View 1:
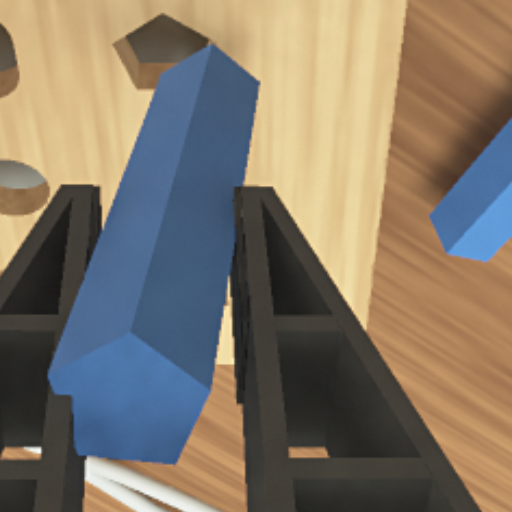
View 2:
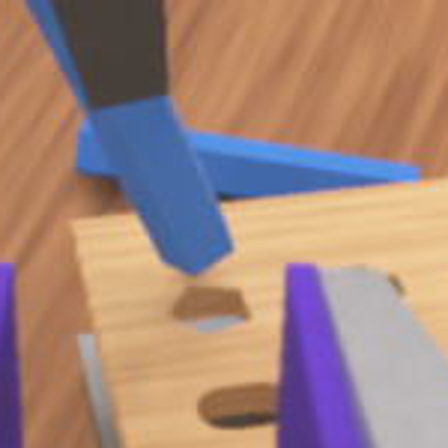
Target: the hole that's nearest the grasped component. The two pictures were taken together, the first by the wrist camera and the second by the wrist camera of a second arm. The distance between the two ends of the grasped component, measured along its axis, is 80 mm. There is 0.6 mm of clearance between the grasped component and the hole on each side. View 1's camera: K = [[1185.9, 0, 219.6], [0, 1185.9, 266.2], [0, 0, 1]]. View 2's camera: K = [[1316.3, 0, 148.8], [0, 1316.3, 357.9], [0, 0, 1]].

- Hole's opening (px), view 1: (165, 56)
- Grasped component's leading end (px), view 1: (209, 93)
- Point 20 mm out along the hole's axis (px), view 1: (159, 147)
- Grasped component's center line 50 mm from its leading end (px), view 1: (169, 249)
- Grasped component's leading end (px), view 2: (200, 248)
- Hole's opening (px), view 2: (210, 308)
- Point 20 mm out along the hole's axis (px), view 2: (211, 218)
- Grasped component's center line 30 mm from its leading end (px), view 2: (141, 127)
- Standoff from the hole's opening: 9.0 mm
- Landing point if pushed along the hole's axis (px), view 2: (200, 287)
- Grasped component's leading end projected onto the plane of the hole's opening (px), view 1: (211, 53)
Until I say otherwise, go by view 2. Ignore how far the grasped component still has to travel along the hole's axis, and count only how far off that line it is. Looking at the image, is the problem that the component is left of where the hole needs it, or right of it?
It's left of it.
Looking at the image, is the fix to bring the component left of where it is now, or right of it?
The fix is to bring it right.
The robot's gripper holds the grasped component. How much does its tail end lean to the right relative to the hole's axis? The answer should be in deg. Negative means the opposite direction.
-20
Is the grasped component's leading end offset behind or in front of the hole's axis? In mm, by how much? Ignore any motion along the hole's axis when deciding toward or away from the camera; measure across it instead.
Behind, 6.8 mm
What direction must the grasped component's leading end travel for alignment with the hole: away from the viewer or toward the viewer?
Toward
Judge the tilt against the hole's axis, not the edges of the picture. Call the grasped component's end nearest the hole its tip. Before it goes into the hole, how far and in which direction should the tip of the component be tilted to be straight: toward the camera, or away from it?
8° toward the camera
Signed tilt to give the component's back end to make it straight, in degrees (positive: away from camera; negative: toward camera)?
+8°
